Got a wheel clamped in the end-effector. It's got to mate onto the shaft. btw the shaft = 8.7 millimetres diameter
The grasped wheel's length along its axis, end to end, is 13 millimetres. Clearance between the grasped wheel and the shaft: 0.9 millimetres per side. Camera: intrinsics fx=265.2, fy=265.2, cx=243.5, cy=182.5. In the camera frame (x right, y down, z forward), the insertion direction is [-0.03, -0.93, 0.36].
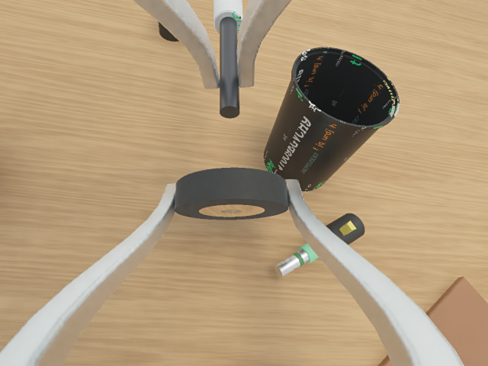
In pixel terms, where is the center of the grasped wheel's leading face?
(231, 185)
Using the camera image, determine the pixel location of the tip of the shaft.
(229, 112)
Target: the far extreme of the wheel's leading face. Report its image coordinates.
(231, 197)
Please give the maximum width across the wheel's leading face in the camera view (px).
110
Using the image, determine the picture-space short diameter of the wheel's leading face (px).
31
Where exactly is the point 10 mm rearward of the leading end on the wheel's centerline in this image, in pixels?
(231, 205)
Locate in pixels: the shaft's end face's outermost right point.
(239, 112)
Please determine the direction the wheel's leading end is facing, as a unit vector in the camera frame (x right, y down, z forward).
[-0.02, -0.96, 0.28]
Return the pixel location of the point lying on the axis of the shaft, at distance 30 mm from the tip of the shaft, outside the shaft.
(230, 177)
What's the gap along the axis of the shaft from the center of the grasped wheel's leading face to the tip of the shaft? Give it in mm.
23.4 mm
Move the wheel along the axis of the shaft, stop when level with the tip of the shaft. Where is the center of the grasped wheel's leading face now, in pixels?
(231, 143)
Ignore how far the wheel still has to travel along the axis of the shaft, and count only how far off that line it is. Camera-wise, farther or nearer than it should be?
Farther
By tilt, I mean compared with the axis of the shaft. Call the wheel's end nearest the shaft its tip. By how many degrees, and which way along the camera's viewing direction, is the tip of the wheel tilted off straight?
4.4° toward the camera
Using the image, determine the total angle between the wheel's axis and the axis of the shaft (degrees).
4.5
